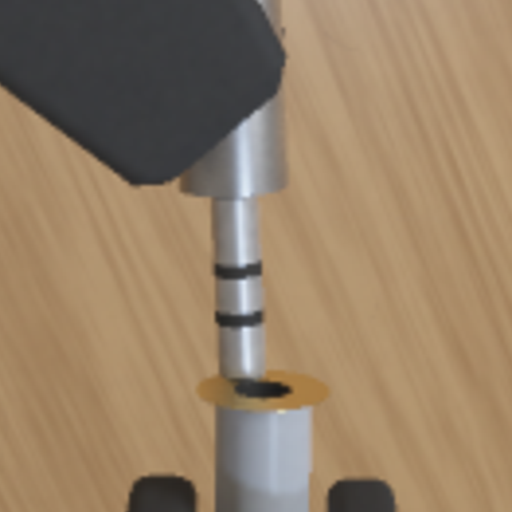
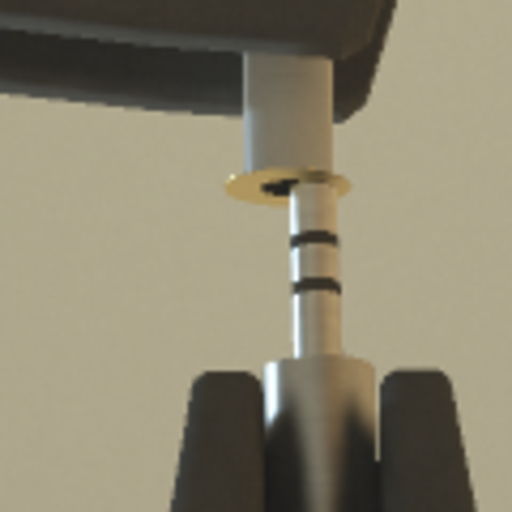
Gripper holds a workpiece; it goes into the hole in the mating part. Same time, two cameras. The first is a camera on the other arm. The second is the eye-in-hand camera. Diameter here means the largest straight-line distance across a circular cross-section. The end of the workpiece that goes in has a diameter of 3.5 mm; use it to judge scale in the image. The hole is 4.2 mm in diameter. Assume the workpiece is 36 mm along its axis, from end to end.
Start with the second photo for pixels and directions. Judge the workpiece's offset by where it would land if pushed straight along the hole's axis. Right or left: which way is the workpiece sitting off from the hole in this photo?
right
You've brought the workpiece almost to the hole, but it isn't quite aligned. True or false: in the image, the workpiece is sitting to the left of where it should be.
False
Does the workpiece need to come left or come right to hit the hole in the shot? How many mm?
Left, 2 mm
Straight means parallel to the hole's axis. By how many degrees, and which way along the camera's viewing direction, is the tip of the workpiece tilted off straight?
3° away from the camera
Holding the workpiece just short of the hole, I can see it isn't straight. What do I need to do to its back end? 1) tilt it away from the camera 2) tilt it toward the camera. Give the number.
1
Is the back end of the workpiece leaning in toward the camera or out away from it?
toward
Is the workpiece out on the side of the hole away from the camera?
No
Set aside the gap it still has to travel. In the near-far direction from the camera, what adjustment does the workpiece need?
Move it farther from the camera.
